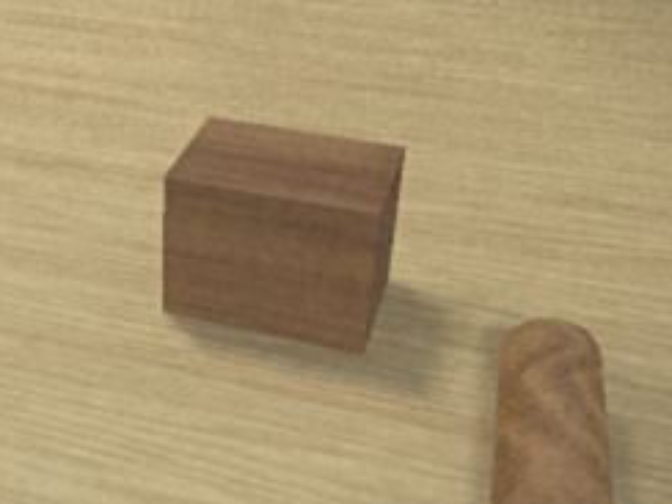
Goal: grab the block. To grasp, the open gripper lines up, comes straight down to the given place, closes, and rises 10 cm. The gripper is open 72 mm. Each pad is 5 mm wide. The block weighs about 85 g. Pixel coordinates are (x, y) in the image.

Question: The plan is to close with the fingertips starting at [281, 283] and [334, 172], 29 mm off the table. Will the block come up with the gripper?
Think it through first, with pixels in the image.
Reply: Way in: clear.
The fingers overlap it by 20 mm from their tips.
Width at the pads: 44 mm
Once gripped, the pads press on it head-on.
Weight: about 85 g
Center of mass: [282, 230], 8 mm horizontally from the middle of where it's gripped
The pads can hold that.
Answer: Yes
